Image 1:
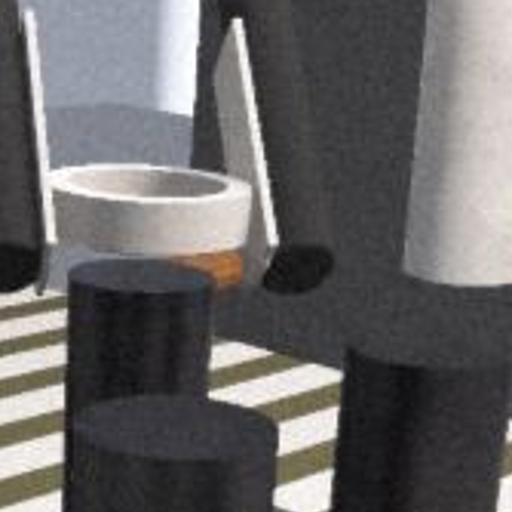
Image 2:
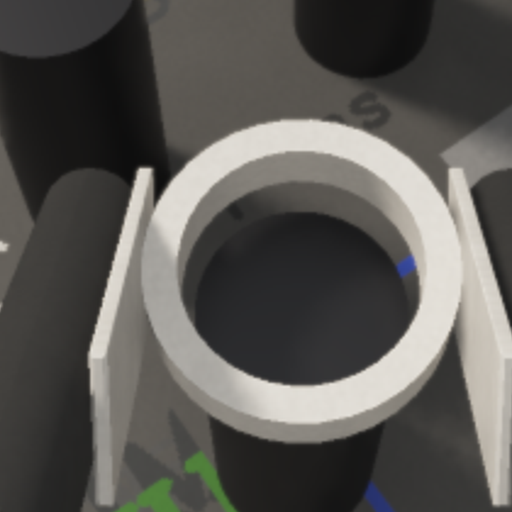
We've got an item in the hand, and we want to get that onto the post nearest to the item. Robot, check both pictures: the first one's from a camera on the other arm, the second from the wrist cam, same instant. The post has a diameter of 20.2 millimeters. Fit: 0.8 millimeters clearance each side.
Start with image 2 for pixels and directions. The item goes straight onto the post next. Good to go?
Yes. It's lined up and straight, so guide it straight on.
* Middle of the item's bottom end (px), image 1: [144, 233]
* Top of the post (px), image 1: [141, 274]
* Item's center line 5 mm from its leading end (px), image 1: [146, 196]
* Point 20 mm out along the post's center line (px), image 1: [148, 124]
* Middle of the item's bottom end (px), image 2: [301, 290]
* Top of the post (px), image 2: [301, 310]
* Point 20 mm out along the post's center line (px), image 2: [305, 231]
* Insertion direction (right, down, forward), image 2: [-0.01, 0.47, 0.89]
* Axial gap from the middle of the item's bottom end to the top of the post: 5.6 mm
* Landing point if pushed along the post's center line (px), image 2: [300, 310]
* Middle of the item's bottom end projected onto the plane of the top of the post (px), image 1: [142, 274]
